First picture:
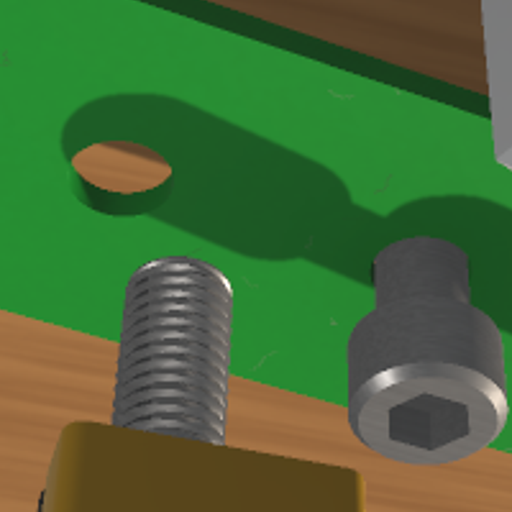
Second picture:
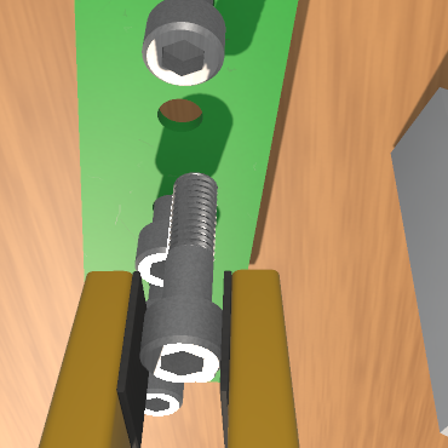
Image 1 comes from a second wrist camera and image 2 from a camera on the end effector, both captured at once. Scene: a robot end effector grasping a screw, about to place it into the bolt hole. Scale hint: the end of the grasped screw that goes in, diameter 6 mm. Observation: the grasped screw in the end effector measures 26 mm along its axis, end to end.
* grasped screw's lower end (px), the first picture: (179, 289)
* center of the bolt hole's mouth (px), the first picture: (120, 179)
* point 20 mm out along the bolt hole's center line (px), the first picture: (88, 454)
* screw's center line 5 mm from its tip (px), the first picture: (174, 360)
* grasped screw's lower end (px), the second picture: (195, 186)
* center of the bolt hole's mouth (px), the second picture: (180, 115)
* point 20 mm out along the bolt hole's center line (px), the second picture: (168, 229)
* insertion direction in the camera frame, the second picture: [-0.01, -0.66, 0.76]
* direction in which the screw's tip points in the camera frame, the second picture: [-0.01, -0.66, 0.76]
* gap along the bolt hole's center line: 10 mm
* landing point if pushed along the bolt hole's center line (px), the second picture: (199, 134)
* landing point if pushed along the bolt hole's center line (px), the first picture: (189, 163)
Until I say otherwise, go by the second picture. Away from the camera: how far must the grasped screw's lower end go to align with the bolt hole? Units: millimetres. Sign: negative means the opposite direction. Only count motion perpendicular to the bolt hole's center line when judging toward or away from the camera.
-3
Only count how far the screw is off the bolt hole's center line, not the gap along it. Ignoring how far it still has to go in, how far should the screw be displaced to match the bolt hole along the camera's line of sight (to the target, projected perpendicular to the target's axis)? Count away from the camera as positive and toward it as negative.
-3 mm
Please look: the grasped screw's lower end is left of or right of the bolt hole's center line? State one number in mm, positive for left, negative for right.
-3
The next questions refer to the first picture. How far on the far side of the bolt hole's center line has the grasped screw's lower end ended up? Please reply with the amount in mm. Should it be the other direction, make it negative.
-2
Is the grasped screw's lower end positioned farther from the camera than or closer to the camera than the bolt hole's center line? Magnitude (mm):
2 mm closer
